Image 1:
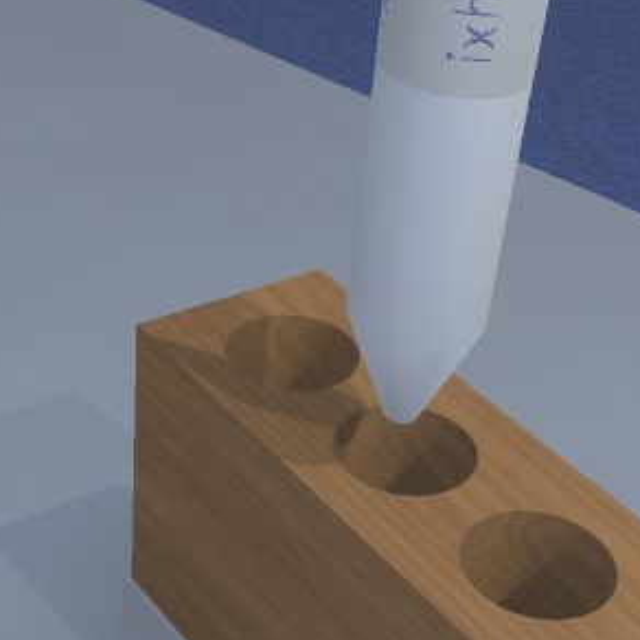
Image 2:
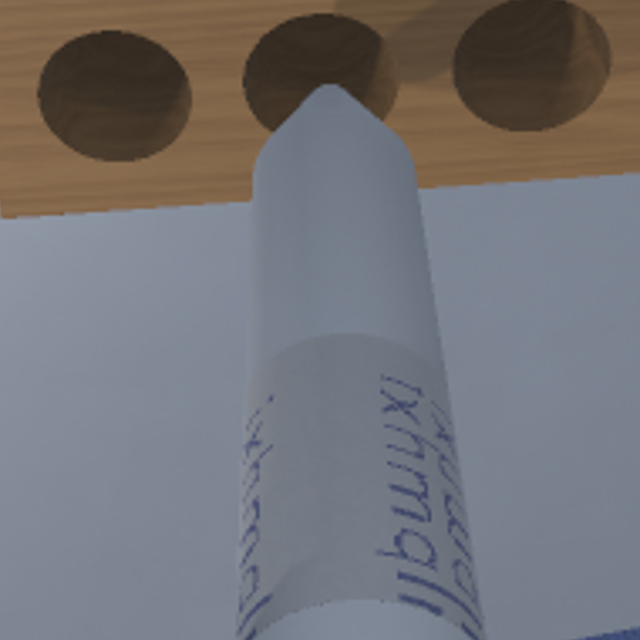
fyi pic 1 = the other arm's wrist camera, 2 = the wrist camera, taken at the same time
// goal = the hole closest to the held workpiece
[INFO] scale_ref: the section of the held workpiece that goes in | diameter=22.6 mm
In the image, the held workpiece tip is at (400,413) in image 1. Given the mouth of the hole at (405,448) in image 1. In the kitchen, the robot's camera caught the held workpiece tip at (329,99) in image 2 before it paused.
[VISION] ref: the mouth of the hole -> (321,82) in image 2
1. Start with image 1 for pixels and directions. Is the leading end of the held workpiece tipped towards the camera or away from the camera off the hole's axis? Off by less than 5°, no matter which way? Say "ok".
ok
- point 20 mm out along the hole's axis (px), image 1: (419,351)
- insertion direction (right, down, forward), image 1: [-0.11, 0.82, 0.56]
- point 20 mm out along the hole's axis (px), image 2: (326,156)
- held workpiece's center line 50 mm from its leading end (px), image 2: (342,331)
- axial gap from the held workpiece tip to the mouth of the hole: 0.0072 m
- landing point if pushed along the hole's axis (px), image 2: (327,74)
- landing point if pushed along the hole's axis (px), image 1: (395,447)
